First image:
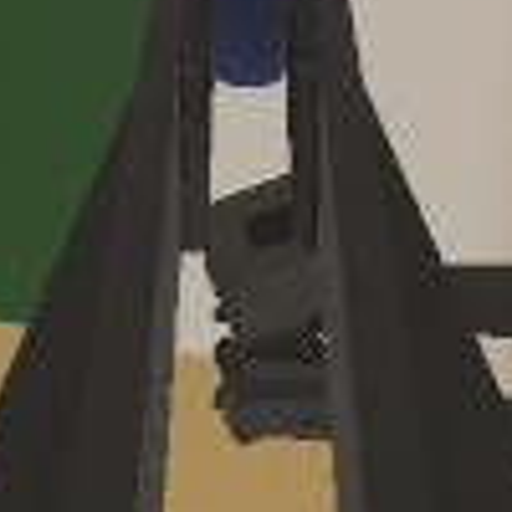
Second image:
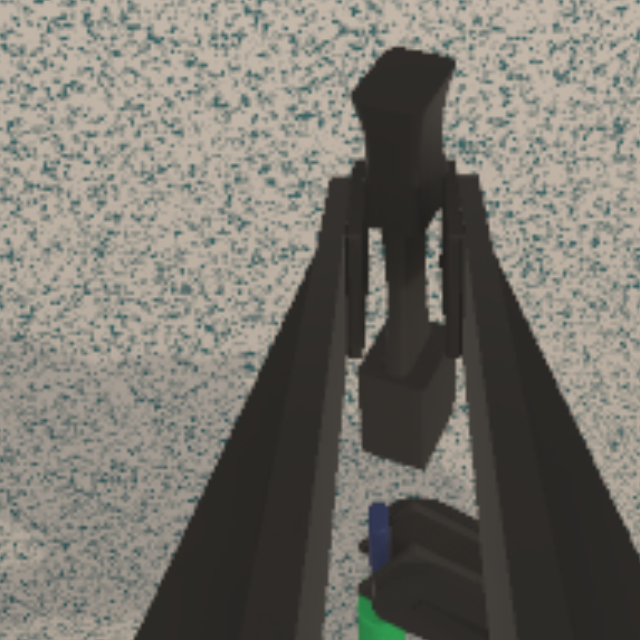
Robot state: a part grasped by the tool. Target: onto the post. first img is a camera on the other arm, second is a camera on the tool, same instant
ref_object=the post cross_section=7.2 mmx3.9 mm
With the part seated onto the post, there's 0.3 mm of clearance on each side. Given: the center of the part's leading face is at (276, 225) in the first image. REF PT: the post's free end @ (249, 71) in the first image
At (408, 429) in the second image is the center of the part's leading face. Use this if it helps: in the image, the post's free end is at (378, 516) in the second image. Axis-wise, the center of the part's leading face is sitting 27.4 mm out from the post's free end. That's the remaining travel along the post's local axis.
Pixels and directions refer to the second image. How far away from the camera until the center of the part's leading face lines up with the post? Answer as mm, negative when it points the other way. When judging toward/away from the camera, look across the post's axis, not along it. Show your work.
The second image: leading end at (408, 429), post at (378, 516)
The first image: leading end at (276, 225), post at (249, 71)
Let g be the gap along the axis, d the offset away from the second image's camera, and s the offset to the right in the second image
s ≈ 5.5 mm
In the second image it looks 13.7 mm out along the axis: 0.6 g + 0.8 d - 0.02 s = 13.7
In the first image it looks 3.1 mm across the axis (right is positive): -1.0 d - 0.02 s = 3.1
Solving: g = 27.3 mm, d = -3.2 mm
Answer: 3.2

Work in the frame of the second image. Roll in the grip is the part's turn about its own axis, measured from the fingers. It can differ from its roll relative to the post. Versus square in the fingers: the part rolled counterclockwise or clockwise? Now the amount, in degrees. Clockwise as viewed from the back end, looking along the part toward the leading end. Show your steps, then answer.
Across its leading end, its midline runs from (377, 419) to (440, 439)
Square in the fingers, that would run from (374, 429) to (442, 429)
So it's rolled about 22° clockwise
Answer: Clockwise, 22°

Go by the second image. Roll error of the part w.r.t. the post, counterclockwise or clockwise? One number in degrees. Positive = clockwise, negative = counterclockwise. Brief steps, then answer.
Across its leading end, its midline runs from (377, 419) to (440, 439)
Matched to the post, that would run from (374, 429) to (442, 429)
So it's rolled about 22° clockwise
Answer: 22
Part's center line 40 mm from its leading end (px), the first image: (272, 338)
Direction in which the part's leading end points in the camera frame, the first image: [0.00, -0.46, -0.89]
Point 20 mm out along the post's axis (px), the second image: (376, 444)
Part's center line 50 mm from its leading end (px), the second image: (405, 190)
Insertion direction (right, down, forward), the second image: [0.02, 0.78, 0.62]
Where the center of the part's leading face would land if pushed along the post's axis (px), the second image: (409, 530)
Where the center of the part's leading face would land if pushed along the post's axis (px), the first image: (280, 121)
